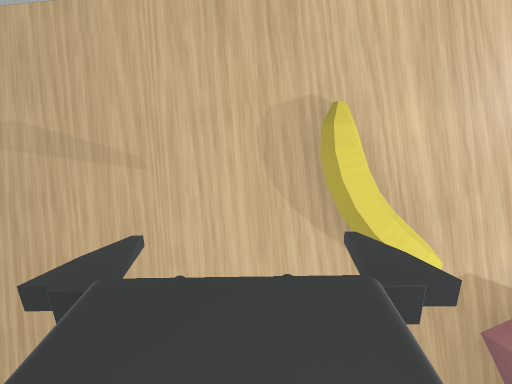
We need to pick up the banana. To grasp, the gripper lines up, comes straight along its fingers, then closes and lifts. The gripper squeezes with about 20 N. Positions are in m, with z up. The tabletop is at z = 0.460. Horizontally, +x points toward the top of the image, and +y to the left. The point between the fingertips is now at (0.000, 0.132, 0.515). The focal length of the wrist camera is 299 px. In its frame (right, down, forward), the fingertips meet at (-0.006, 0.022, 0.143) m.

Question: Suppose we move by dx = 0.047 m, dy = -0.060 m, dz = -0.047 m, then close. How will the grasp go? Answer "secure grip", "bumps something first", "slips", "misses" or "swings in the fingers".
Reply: secure grip
